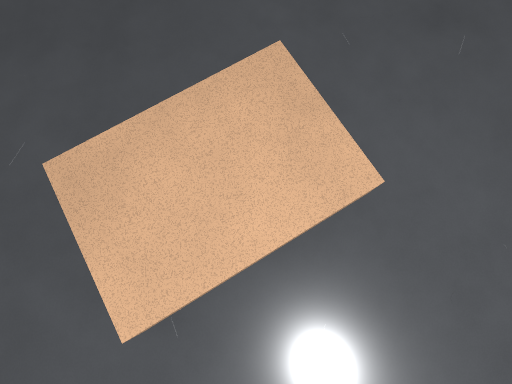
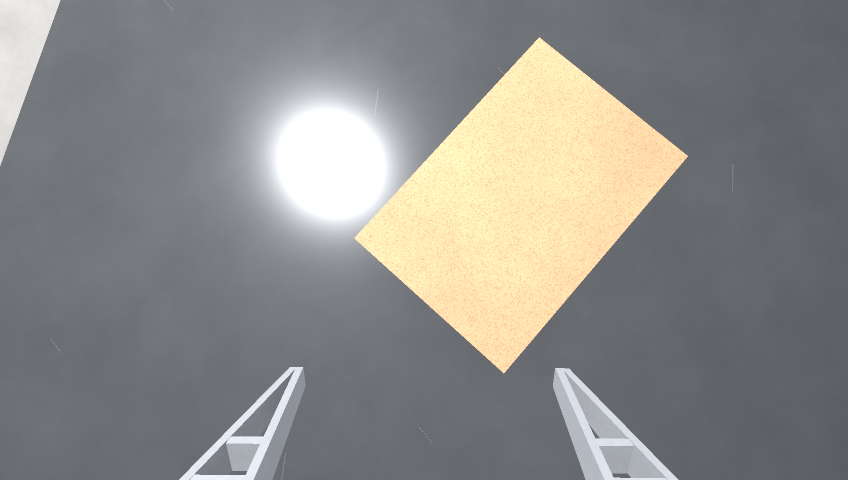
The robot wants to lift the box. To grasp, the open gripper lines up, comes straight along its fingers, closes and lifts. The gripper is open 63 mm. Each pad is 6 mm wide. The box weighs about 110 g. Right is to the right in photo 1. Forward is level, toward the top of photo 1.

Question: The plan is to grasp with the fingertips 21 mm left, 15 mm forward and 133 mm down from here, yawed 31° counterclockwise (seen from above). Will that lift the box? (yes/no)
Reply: no
